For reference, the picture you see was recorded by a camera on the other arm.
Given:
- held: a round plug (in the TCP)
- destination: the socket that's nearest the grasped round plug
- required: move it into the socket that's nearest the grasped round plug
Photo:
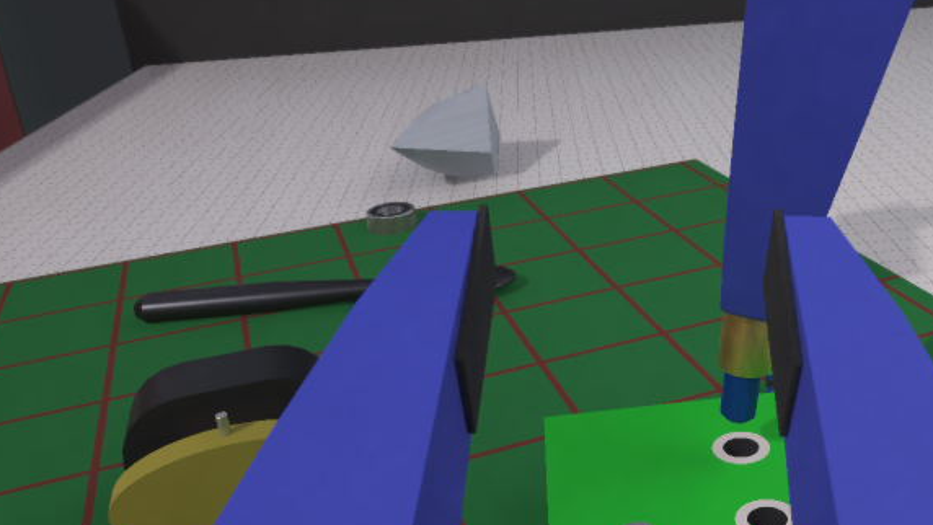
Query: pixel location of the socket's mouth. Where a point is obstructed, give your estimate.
(741,447)

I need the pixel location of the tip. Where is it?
(737,416)

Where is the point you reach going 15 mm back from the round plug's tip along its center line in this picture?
(744,360)

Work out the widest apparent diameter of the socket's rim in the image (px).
36

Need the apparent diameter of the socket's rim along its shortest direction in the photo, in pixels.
20

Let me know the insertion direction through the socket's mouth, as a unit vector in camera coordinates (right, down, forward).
[0.05, 0.92, 0.38]

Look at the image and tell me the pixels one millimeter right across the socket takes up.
4.1

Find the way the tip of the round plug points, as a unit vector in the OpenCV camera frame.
[-0.09, 0.92, 0.39]

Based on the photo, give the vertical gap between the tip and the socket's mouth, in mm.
12.4

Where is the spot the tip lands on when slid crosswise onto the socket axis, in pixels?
(740,403)

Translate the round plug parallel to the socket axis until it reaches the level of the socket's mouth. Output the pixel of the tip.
(738,461)

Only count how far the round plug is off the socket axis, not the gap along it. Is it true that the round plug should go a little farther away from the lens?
Yes

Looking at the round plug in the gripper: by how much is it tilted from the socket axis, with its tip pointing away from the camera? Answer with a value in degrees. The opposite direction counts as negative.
0.1

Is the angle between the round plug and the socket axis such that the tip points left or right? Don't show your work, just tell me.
left
